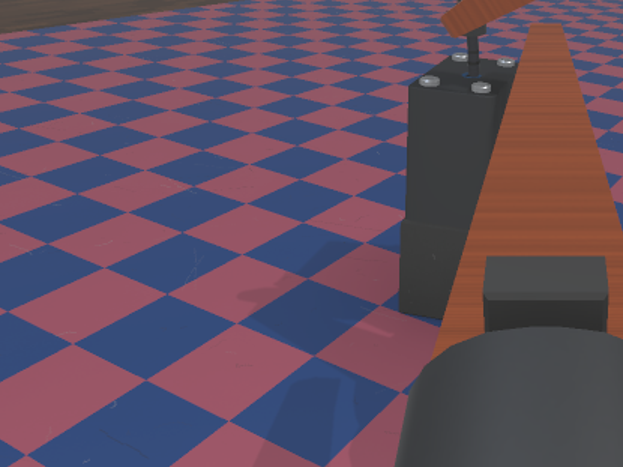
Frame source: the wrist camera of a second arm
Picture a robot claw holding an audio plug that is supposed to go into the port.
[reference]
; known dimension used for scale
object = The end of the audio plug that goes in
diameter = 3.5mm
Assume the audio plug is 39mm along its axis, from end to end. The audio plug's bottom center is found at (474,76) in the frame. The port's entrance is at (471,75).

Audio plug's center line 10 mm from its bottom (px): (472,45)
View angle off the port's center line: 75°
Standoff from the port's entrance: 2.2 mm
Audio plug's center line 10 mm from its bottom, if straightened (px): (475,44)
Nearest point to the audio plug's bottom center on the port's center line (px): (471,68)
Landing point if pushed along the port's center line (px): (473,83)

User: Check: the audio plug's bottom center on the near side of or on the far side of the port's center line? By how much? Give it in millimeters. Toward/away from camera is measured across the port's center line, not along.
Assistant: Near side, 8.9 mm

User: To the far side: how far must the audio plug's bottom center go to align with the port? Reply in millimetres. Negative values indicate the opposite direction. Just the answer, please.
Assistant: +8.9

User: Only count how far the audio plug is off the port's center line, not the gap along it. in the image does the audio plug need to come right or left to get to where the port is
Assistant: left

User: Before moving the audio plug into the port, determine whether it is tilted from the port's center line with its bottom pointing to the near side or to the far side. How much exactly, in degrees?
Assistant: Hard to tell from this view: somewhere between 7° to the near side and 23° to the far side. I'd look again from closer, or from another side.

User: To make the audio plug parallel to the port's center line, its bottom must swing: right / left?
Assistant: Left
